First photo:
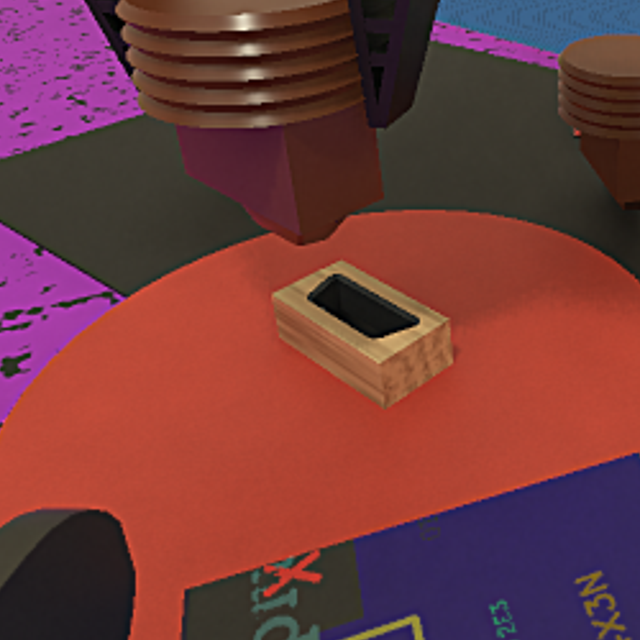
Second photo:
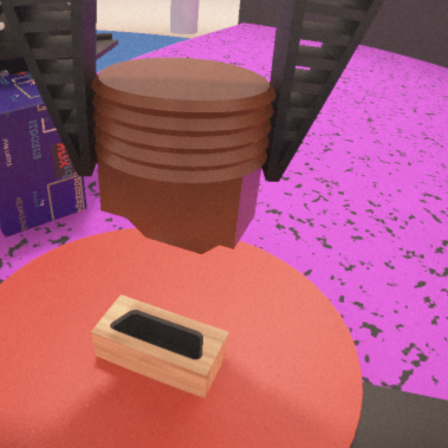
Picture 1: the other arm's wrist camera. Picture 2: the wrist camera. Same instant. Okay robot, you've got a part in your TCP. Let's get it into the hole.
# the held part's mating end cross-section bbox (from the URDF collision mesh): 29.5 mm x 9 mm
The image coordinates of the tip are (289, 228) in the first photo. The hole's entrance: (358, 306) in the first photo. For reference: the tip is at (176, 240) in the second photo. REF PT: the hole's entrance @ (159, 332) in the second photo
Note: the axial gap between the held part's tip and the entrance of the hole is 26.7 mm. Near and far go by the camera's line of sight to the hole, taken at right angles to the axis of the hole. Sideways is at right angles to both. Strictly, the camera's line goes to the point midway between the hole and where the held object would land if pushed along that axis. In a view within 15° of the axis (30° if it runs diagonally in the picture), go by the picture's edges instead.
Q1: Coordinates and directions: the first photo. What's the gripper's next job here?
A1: Move the part 11.3 mm to the right and 7.3 mm further from the camera. Then guide it straight in.
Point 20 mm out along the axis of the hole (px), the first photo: (347, 230)
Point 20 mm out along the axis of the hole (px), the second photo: (158, 285)
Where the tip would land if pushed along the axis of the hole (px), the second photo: (176, 304)
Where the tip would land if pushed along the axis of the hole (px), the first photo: (307, 336)
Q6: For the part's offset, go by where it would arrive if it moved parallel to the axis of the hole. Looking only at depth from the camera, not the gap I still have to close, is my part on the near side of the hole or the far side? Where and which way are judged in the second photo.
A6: It's on the far side.
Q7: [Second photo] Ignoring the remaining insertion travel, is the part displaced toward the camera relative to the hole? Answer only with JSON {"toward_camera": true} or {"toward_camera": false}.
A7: {"toward_camera": false}
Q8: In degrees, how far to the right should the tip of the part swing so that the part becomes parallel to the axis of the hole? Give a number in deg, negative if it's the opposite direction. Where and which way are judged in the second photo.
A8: 0
